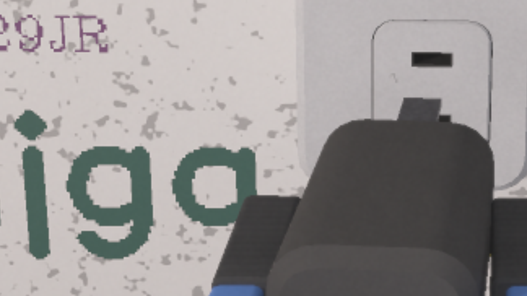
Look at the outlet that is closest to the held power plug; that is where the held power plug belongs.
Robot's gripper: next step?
Tilt the held power plug's tail end 3 degrees right and 4 degrees towards the camera, pivoting on its leading end. Shift the held power plug 0.1 cm right and 0.2 cm away from the camera. Then push it straight in.

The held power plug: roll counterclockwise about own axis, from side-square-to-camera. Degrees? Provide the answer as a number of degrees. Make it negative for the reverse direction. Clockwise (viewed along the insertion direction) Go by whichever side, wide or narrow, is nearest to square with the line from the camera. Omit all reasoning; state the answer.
13
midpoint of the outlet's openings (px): [431, 90]
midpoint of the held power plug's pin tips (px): [422, 135]
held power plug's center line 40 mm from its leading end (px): [389, 267]
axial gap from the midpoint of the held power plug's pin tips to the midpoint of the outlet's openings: 2.7 cm
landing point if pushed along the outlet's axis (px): [430, 78]
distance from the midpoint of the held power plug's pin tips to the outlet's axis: 0.3 cm
